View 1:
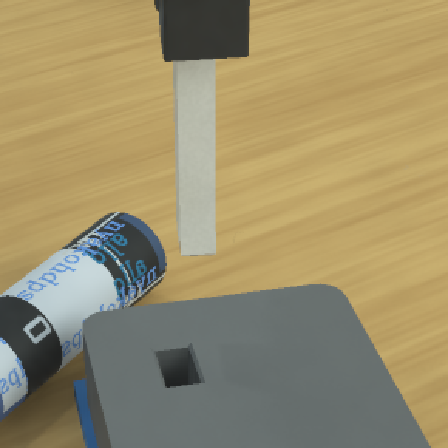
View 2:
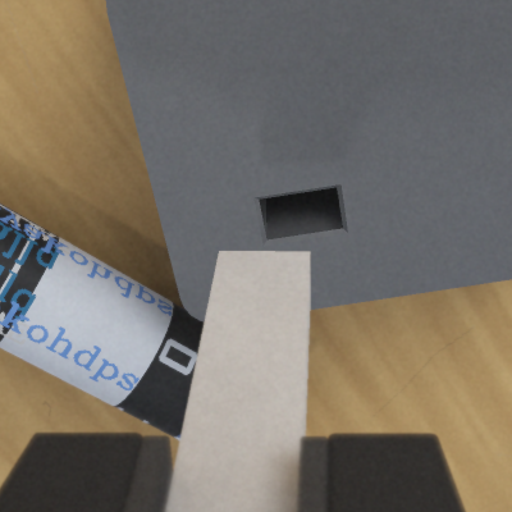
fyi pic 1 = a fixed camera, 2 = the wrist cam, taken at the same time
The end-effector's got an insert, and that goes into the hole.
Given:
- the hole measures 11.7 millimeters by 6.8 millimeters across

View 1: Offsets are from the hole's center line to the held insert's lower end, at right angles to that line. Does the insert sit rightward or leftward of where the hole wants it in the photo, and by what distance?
Rightward, 3.5 mm
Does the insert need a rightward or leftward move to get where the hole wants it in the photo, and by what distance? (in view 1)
Leftward, 3.5 mm
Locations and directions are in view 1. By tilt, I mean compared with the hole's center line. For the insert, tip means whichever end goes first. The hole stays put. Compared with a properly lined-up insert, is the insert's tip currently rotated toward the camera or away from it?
The tip is rotated 4° toward the camera.
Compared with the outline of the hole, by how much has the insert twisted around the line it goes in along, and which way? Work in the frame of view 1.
Clockwise, 8°.
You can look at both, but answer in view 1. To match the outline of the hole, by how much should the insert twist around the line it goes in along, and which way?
Anticlockwise, 8°.
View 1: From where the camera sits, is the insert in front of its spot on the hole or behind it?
behind
